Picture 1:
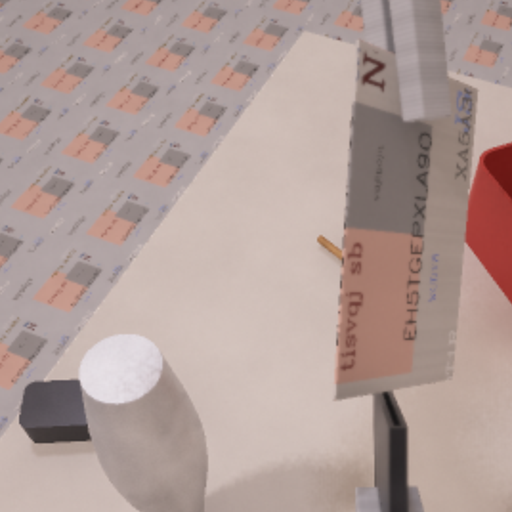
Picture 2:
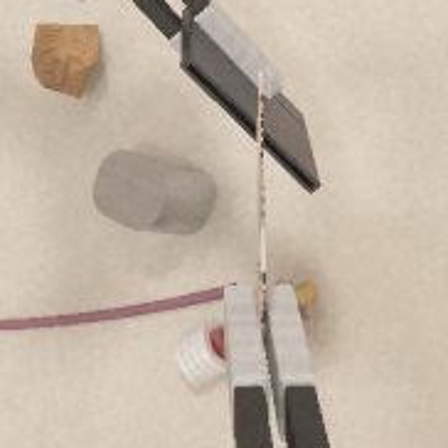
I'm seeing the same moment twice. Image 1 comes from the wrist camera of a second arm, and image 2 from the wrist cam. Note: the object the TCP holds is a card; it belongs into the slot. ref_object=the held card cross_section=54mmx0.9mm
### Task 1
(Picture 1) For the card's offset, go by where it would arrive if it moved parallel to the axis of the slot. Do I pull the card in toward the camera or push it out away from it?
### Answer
Pull it in toward the camera, 7 mm.
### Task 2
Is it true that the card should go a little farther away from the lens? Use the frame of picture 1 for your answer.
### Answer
No
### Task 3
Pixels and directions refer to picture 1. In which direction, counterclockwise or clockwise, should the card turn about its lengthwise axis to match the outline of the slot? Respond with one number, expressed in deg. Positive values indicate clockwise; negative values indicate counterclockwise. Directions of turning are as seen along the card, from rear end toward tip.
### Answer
-42
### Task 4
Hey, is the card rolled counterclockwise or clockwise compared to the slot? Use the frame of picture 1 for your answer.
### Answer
Clockwise
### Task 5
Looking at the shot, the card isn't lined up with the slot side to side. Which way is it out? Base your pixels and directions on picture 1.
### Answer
Right
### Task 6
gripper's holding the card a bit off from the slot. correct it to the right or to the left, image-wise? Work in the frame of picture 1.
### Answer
to the left
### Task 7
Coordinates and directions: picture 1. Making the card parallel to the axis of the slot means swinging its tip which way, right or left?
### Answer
Right
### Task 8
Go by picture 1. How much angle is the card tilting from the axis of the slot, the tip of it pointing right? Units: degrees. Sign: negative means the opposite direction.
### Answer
-5
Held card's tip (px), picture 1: (398, 389)
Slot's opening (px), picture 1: (387, 400)
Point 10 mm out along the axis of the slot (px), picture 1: (387, 363)
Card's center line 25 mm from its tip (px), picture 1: (405, 299)
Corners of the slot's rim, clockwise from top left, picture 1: (377, 381), (383, 380), (401, 425), (393, 425)
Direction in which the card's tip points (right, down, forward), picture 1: [-0.06, 0.99, 0.13]
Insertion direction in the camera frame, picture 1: [0.02, 0.99, 0.13]
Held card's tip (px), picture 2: (258, 152)
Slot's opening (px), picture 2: (252, 128)
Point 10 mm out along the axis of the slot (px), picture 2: (254, 144)
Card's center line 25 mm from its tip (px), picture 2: (259, 202)
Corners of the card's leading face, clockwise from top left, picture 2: (258, 75), (261, 75), (258, 223), (255, 223)
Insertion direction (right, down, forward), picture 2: [0.02, -0.41, 0.91]
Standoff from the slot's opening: 2 mm
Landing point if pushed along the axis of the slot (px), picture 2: (258, 149)
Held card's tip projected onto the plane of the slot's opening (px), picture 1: (398, 394)
